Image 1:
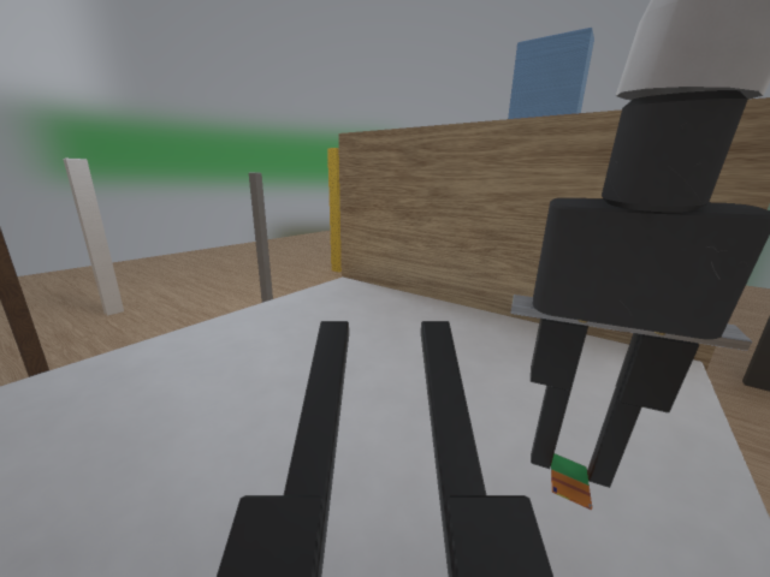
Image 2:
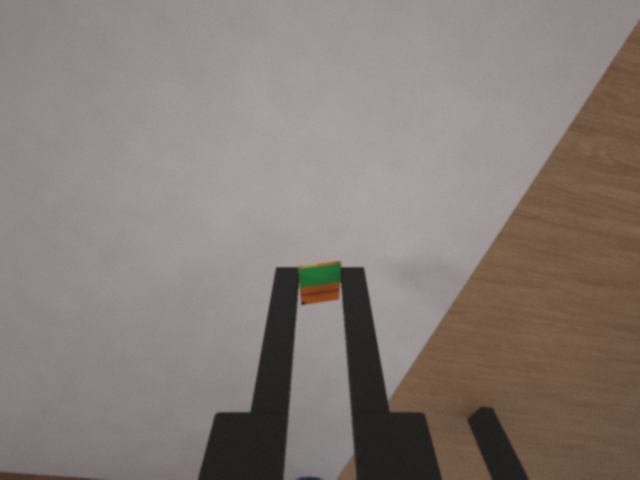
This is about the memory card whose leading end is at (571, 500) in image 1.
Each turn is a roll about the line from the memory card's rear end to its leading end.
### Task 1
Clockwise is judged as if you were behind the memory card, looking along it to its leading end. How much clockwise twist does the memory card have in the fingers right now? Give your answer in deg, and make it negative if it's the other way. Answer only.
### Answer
-10.4
